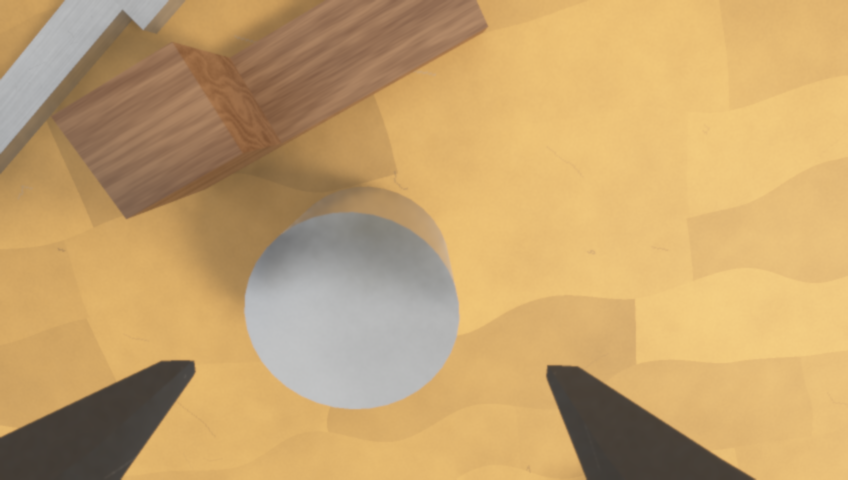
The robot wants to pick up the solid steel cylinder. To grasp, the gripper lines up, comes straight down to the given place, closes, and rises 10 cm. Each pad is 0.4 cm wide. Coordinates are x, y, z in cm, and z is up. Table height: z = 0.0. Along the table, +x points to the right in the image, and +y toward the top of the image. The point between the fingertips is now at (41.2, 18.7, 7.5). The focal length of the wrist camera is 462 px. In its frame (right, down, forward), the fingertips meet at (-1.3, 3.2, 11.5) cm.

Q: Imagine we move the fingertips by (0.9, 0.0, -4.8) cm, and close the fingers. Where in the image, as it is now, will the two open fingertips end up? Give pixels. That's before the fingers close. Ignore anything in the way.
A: (286, 292) and (535, 296)

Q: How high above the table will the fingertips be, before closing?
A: 2.7 cm

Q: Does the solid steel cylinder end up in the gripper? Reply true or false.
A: false
